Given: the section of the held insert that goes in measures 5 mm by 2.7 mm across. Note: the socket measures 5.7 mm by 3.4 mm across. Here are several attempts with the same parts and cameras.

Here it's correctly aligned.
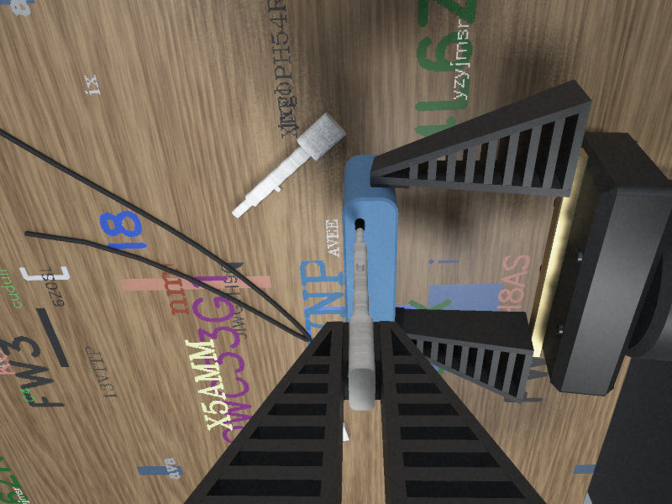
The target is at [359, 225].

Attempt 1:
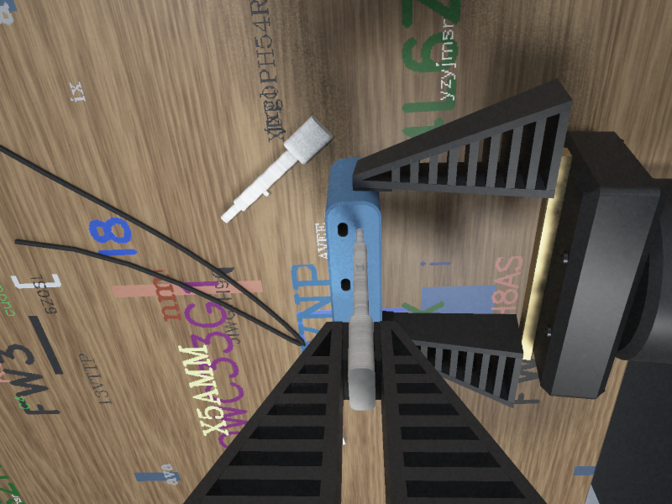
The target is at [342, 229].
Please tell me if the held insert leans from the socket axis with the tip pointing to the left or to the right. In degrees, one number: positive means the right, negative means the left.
0

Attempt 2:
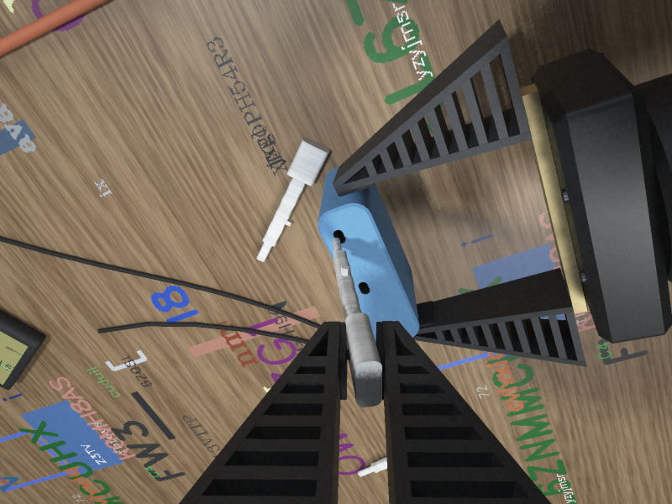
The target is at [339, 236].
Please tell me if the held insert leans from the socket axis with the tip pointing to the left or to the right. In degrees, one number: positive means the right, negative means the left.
-8

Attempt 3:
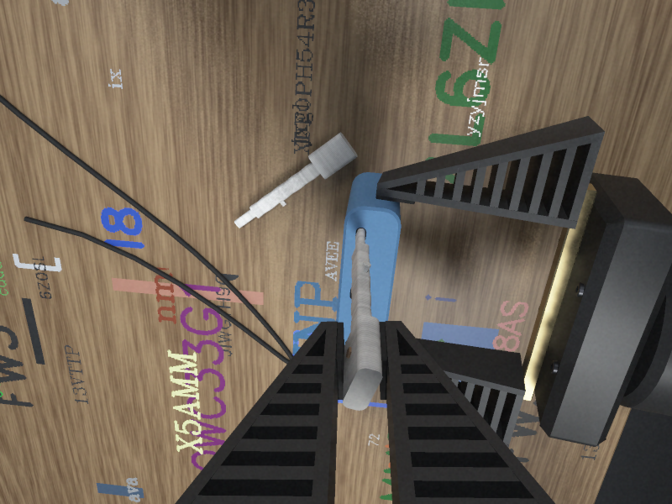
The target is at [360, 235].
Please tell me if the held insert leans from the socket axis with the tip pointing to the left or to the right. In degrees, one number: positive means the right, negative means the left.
-4

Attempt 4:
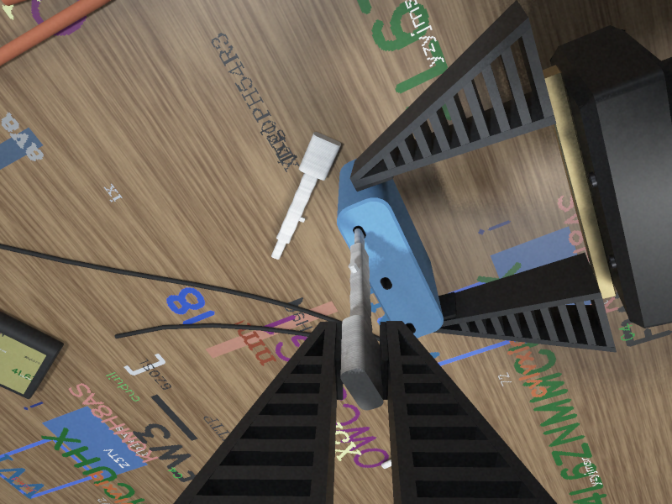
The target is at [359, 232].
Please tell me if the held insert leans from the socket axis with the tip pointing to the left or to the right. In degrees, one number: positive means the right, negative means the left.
0

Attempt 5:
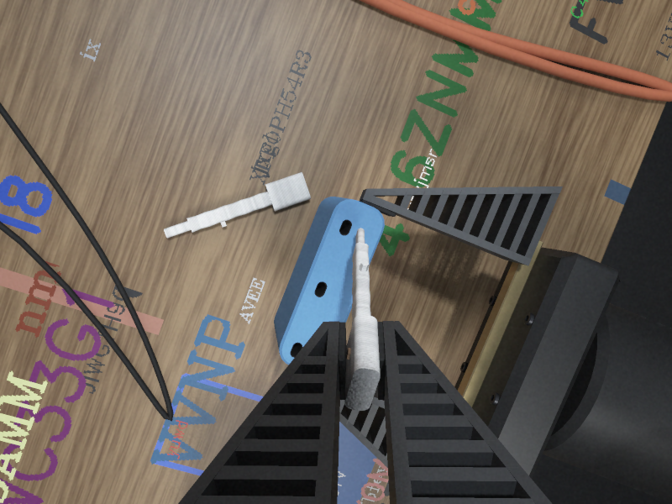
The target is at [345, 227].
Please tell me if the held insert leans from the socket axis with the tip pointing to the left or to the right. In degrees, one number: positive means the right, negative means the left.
+11

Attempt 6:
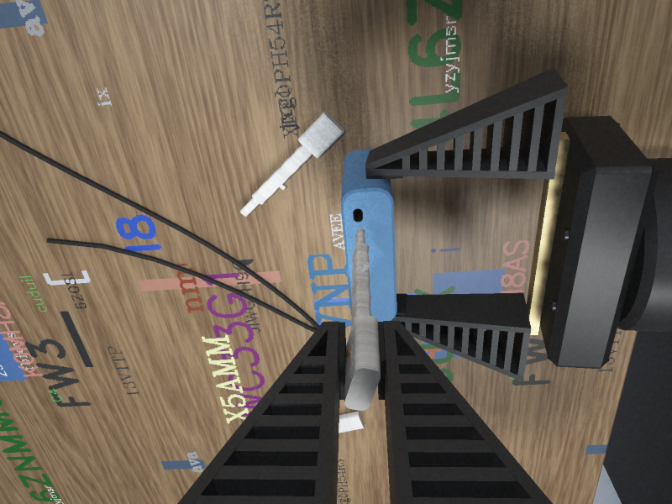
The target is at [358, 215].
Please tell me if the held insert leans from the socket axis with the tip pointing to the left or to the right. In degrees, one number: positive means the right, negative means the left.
0

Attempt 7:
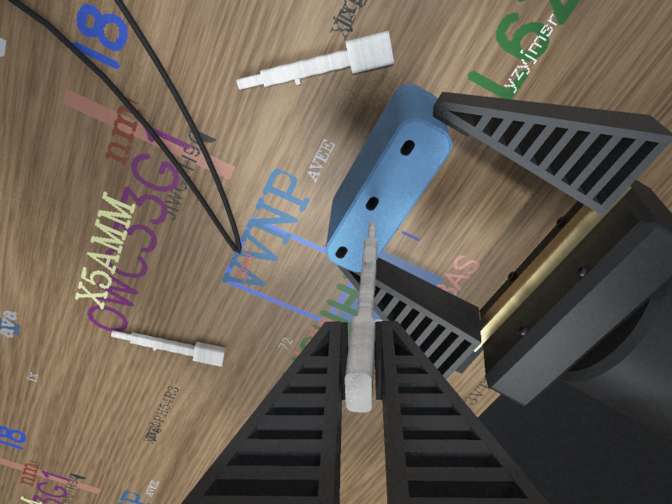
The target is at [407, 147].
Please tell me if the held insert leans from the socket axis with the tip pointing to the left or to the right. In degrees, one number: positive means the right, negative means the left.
+2
